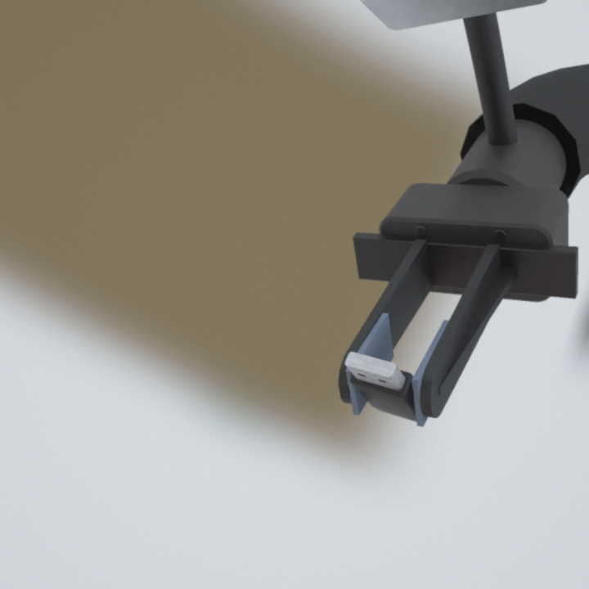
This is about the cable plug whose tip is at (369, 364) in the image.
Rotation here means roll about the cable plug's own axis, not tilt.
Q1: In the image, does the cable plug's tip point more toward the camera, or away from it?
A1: Toward

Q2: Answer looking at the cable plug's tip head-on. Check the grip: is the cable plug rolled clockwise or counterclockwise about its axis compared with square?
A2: Clockwise

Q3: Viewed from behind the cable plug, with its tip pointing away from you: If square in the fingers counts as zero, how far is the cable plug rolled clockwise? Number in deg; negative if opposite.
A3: -7

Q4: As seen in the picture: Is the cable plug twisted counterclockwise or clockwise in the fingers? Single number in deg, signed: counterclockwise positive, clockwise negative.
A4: -7
